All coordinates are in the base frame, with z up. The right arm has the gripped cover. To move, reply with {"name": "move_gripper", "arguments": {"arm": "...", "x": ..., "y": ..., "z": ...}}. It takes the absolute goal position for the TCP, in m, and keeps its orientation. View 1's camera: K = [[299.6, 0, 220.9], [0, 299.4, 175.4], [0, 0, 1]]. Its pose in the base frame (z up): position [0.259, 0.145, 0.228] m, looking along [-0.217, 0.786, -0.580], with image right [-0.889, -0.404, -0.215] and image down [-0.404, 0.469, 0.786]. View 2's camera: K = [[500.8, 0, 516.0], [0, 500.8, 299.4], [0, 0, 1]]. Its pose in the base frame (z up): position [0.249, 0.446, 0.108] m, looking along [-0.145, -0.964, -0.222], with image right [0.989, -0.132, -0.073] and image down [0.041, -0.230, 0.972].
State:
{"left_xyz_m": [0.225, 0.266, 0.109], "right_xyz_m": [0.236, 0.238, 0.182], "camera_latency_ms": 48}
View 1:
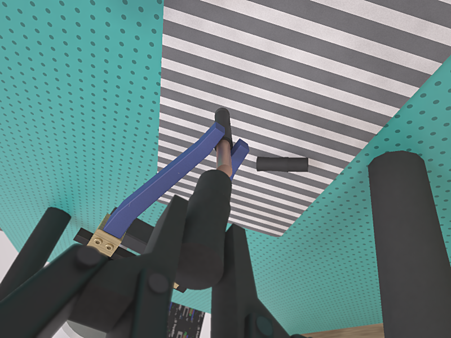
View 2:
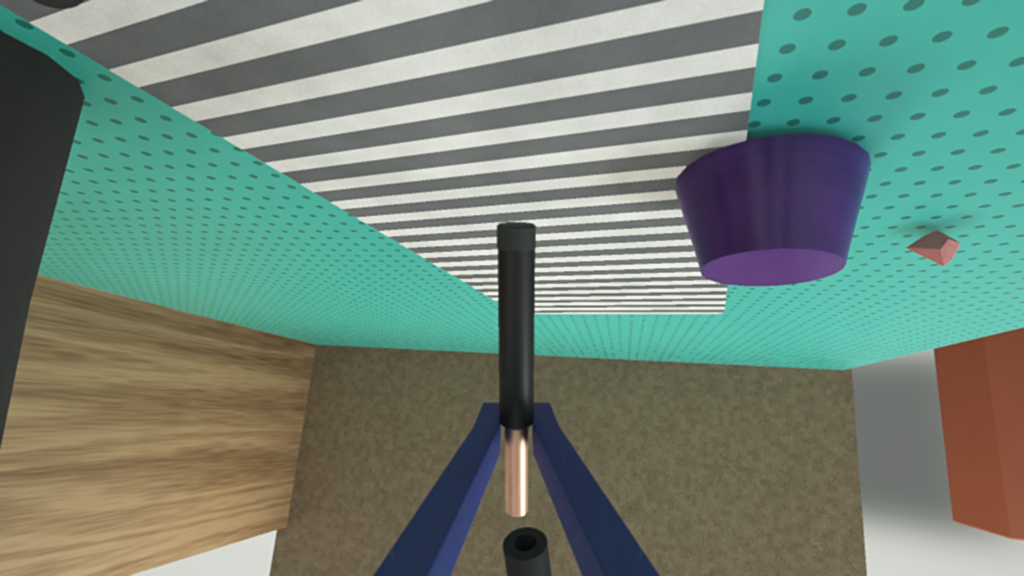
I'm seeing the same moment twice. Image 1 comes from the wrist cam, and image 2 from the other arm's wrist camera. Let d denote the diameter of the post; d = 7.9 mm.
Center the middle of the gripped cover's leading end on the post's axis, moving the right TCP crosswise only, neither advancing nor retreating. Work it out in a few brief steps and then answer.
Now at [0.236, 0.238, 0.182]
Move by [-0.003, -0.003, -0.002]
x: 0.236 - 0.003 = 0.233
y: 0.238 - 0.003 = 0.235
z: 0.182 - 0.002 = 0.180
Answer: {"name": "move_gripper", "arguments": {"arm": "right", "x": 0.233, "y": 0.235, "z": 0.180}}
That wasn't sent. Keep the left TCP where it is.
{"name": "move_gripper", "arguments": {"arm": "left", "x": 0.225, "y": 0.266, "z": 0.109}}
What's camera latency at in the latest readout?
48 ms
